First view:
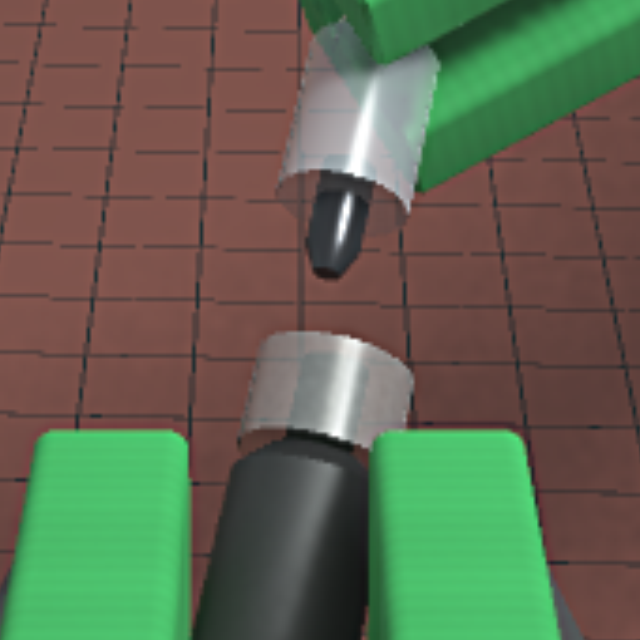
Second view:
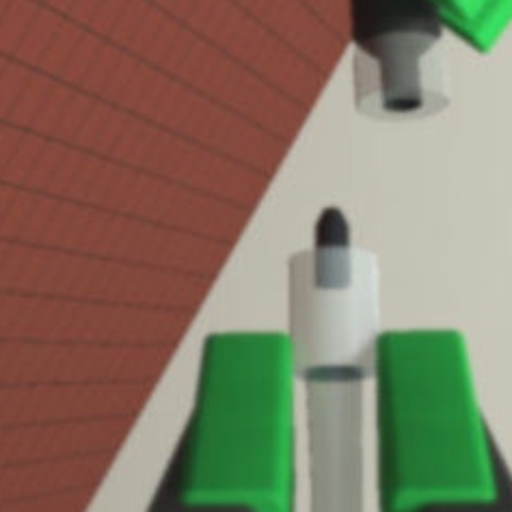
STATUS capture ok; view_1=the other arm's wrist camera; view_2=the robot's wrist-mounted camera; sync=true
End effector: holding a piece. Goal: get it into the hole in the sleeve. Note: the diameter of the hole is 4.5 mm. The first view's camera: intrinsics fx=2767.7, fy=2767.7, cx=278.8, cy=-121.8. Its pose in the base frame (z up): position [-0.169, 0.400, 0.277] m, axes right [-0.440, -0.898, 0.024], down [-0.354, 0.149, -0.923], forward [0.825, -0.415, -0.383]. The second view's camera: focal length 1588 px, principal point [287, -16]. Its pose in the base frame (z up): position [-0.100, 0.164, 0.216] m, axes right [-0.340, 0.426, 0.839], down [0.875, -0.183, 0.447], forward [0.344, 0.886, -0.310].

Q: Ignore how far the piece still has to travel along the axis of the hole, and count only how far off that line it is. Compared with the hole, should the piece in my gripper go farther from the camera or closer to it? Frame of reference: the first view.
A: It should go closer to the camera.
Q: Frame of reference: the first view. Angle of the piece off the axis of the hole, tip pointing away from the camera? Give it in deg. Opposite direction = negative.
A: -2.2
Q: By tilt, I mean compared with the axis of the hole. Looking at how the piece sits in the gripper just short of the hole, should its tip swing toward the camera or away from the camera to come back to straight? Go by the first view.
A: Its tip should swing 2.2° away from the camera.
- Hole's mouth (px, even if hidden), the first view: [335, 366]
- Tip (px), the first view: [326, 273]
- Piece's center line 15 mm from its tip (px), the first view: [366, 93]
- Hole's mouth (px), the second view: [402, 105]
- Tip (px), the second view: [331, 209]
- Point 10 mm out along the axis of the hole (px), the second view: [409, 190]
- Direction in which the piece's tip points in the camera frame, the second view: [-0.01, -0.91, 0.42]
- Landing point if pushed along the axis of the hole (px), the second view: [326, 122]
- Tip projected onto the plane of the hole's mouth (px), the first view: [295, 409]
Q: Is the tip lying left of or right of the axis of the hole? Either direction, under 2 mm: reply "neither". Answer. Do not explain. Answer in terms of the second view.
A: Left
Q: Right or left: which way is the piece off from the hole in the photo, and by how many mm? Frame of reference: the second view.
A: Left, 8.7 mm
